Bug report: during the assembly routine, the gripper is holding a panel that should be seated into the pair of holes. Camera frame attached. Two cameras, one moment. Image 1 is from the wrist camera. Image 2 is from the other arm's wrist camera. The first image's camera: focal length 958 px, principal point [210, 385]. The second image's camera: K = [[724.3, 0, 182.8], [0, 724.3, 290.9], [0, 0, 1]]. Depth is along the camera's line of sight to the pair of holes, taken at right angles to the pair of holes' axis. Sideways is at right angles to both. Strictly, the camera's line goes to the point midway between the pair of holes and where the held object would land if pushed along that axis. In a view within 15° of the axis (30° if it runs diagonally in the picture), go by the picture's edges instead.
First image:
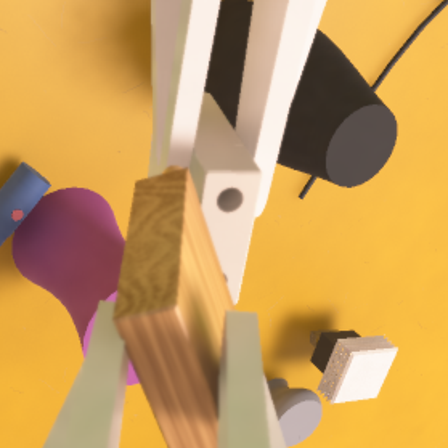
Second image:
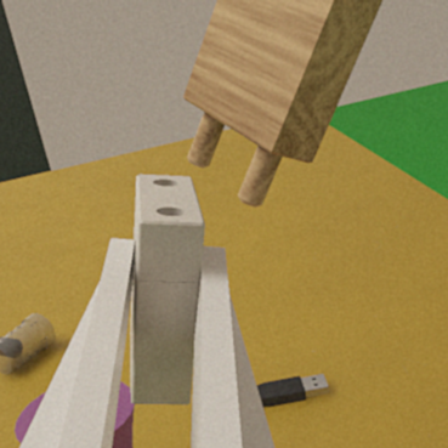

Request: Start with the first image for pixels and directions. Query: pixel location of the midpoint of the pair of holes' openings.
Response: [222, 242]
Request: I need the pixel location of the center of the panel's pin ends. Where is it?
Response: [190, 220]
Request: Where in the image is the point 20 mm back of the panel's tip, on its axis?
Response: [186, 282]
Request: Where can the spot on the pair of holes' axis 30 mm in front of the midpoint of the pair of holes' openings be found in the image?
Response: [273, 337]
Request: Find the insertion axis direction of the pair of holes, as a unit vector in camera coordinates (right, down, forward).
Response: [-0.26, -0.62, 0.74]
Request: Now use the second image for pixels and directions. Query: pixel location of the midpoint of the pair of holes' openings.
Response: [167, 196]
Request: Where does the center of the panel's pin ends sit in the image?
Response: [221, 183]
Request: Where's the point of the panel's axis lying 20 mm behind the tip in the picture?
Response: [266, 68]
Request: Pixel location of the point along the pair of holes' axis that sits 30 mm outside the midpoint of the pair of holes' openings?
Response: [178, 21]
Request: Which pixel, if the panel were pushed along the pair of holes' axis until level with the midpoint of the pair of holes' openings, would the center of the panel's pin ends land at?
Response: [219, 211]
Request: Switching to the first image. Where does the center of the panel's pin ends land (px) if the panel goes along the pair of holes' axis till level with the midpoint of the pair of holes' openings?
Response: [183, 205]
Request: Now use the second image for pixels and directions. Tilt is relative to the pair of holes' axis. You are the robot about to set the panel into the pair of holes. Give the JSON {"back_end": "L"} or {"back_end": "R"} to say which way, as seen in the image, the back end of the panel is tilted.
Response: {"back_end": "R"}
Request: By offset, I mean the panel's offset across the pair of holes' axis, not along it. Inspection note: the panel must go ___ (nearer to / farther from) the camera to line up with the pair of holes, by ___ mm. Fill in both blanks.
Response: Farther from, 6.6 mm
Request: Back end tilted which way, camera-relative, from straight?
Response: Away from the camera.
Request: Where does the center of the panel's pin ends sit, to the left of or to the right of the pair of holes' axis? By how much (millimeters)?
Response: 9.3 mm right
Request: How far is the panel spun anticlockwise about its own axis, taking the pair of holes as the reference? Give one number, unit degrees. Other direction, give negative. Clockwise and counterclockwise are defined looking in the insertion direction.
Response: +25.2
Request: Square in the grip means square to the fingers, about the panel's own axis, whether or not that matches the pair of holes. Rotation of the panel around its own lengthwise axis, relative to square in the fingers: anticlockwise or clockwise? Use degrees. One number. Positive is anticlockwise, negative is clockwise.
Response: +21.2
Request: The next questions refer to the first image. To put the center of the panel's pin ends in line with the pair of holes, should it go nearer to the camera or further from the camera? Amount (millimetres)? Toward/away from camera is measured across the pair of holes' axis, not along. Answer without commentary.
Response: 10.9 mm further
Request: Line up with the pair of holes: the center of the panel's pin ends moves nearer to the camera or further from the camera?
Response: further
